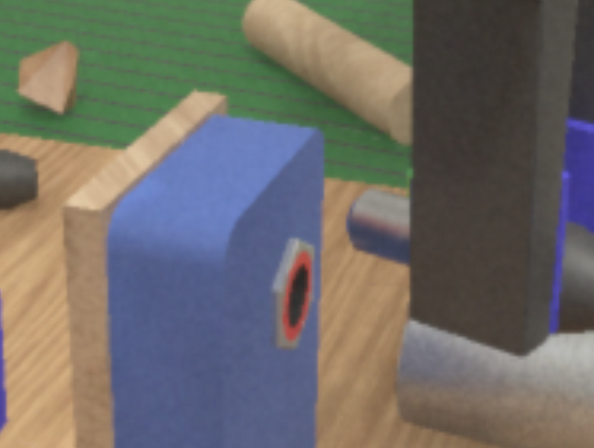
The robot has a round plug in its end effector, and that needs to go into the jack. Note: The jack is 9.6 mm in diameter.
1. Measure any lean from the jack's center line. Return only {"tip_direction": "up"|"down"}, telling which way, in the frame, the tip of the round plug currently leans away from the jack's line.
{"tip_direction": "up"}
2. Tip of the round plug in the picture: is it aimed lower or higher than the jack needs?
higher
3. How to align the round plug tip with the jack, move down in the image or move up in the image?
Down
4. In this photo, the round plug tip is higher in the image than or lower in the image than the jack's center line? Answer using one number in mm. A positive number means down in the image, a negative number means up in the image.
-12.5
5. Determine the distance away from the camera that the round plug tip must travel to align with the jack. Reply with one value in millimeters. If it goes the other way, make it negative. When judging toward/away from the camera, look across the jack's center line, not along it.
7.7
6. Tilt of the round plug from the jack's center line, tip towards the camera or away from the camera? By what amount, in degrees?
18 deg away
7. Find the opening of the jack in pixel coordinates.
(297,296)
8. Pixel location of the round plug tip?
(359,217)
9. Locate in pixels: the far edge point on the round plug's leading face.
(370,220)
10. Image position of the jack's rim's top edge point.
(302,263)
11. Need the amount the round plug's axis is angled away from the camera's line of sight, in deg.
58
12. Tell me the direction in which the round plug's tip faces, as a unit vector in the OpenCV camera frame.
[-0.81, -0.27, 0.52]
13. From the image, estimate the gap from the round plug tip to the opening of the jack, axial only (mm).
9.2
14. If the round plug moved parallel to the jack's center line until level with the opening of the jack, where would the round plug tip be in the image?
(297,207)
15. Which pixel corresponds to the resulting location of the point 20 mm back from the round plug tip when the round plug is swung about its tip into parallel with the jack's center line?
(500,238)
